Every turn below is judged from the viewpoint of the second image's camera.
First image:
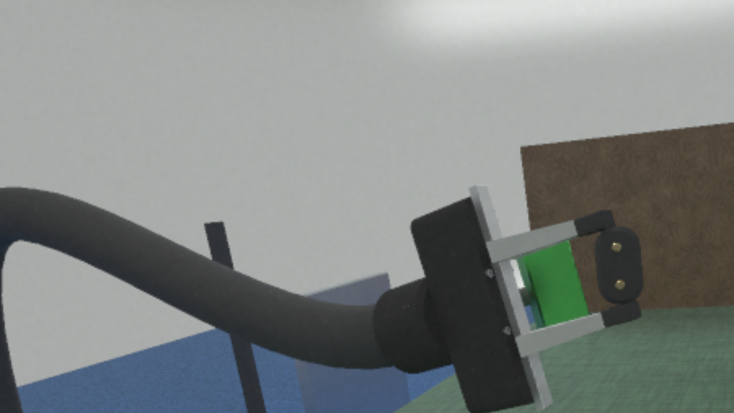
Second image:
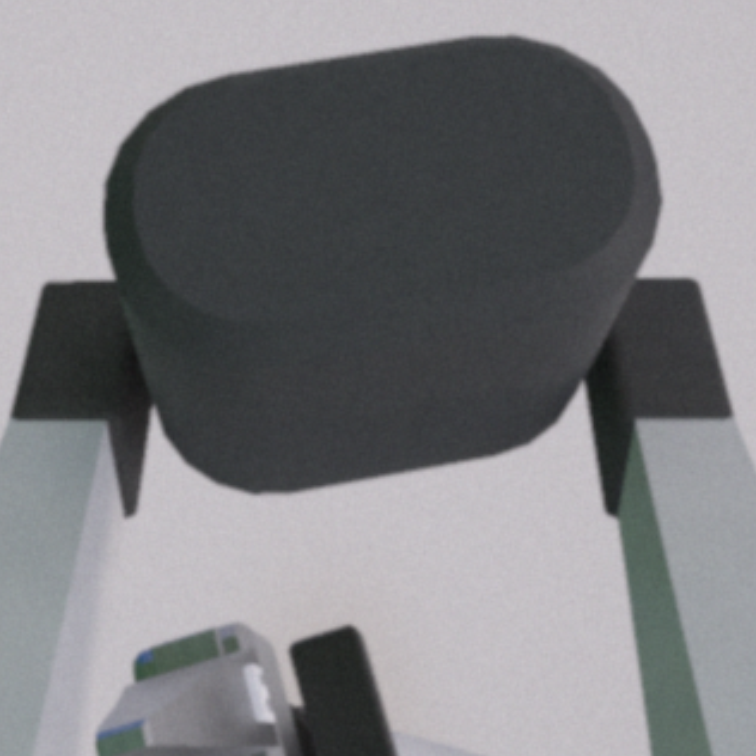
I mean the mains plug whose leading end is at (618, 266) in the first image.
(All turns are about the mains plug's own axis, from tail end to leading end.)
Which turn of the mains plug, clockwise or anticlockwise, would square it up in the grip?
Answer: clockwise
